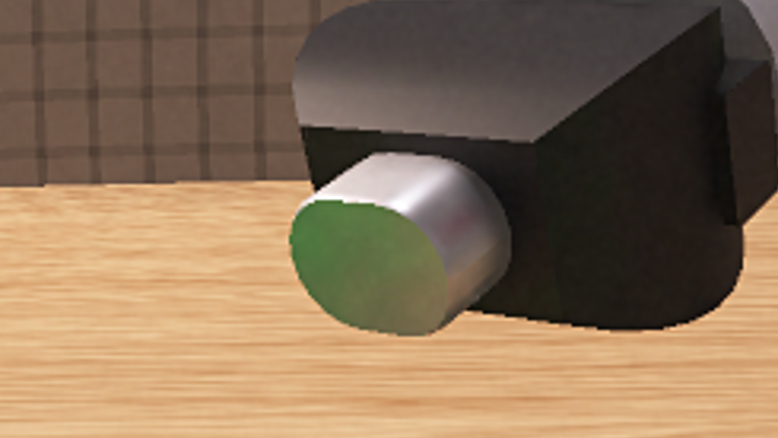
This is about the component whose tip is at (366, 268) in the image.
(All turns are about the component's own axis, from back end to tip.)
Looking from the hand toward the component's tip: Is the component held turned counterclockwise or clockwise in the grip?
counterclockwise
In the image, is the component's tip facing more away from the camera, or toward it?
toward
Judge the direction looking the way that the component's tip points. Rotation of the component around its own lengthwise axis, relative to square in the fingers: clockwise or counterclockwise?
counterclockwise
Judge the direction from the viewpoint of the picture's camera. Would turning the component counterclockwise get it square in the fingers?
yes
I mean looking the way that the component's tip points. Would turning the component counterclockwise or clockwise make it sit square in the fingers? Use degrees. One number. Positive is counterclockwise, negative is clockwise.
-23
